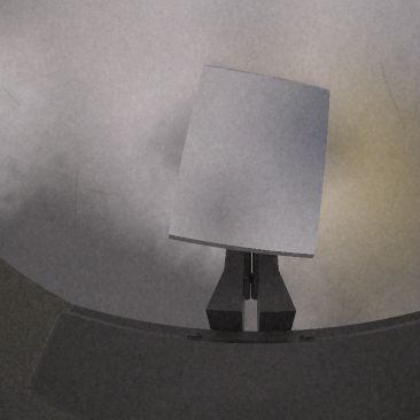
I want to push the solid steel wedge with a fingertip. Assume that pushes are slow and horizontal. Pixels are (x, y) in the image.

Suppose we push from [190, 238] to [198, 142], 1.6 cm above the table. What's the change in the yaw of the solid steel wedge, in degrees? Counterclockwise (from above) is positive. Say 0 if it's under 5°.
-56
